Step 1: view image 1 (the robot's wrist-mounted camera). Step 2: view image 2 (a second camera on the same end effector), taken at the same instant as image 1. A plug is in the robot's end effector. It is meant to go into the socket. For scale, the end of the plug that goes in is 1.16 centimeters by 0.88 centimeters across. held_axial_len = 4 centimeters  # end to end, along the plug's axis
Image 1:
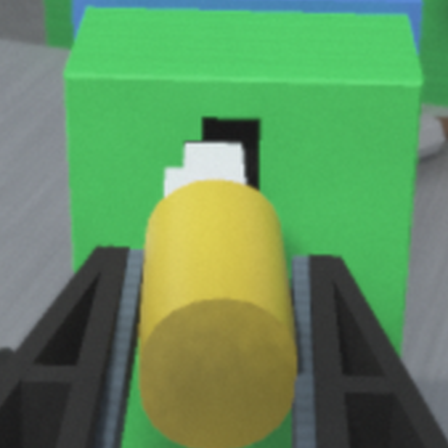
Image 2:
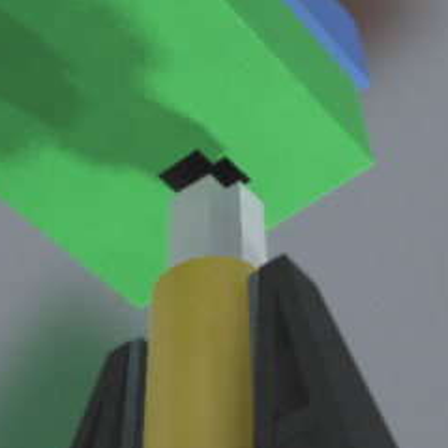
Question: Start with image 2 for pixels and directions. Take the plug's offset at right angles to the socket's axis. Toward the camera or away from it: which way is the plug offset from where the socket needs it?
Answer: Toward
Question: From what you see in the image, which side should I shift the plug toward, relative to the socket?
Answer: The left
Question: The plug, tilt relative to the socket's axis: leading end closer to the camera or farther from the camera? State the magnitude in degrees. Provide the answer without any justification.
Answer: Closer, 6 degrees
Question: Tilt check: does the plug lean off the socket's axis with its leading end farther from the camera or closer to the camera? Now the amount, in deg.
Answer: Closer, 6 degrees
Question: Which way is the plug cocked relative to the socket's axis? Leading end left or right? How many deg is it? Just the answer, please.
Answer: 0 degrees
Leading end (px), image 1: (211, 187)
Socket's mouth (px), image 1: (230, 161)
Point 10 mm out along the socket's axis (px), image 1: (228, 202)
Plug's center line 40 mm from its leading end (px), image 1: (218, 376)
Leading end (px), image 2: (217, 209)
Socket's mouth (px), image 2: (206, 189)
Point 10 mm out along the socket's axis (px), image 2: (205, 237)
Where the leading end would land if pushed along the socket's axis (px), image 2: (217, 181)
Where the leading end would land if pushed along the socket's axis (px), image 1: (213, 162)
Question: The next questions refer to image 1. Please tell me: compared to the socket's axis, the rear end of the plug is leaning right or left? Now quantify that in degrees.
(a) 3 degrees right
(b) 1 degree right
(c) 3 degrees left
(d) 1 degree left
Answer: a
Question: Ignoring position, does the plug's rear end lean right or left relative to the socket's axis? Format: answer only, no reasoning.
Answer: Right
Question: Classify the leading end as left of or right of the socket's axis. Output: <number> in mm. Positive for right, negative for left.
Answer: -2
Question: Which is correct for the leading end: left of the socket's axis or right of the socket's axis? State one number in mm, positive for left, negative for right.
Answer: +2
